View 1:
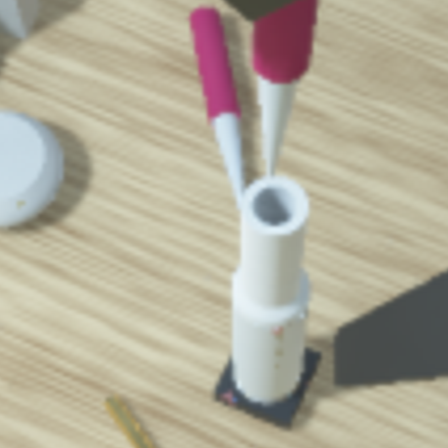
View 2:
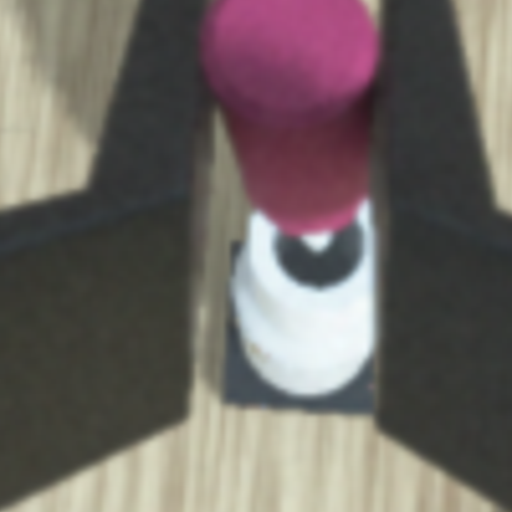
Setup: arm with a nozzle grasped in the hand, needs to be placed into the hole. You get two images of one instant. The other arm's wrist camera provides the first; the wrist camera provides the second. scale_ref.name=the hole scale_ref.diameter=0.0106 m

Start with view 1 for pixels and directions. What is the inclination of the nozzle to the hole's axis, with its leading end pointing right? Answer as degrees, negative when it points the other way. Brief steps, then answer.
Leading end at (270, 174)
50 mm back along its center line: (284, 19)
If it were straight, that would be at (275, 26)
The difference has a component of 9.1 px right
At about 5.53 px/mm, that's 9.1 / 5.53 = 1.6 mm
Its tail end leans asin(1.6 / 50) = 2° that way, so its leading end points left
So: -2

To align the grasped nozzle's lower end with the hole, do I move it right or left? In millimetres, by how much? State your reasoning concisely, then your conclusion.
Leading end at (270, 174), hole at (274, 205)
Gap along the axis ≈ 12.0 mm
Pushed straight in, it lands at (269, 202)
Its miss has a component of 5.3 px left
Scale that way ≈ 4.33 px/mm
Offset = 5.3 / 4.33 = 1.2 mm
So: 1.2 mm right

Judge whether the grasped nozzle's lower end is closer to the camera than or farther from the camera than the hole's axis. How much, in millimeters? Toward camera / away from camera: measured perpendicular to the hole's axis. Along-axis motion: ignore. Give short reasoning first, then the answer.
Leading end at (270, 174), hole at (274, 205)
Gap along the axis ≈ 12.0 mm
Pushed straight in, it lands at (269, 202)
Its miss has a component of 3.0 px farther from the camera
Scale that way ≈ 3.78 px/mm
Offset = 3.0 / 3.78 = 0.8 mm
So: 0.8 mm farther

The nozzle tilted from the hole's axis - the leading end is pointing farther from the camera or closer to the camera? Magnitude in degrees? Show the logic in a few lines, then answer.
If it were straight, the nozzle would be seen about 32° from end-on
It's seen about 34° from end-on
Its tail end leans 34 - 32 = 2° farther from the camera, so its leading end points closer to the camera
So: 2° closer
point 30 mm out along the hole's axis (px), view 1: (277, 131)
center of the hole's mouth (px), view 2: (318, 242)
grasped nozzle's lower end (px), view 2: (317, 240)
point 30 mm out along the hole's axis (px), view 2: (324, 200)
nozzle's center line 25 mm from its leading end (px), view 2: (311, 198)
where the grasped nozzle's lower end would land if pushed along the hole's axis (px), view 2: (315, 255)
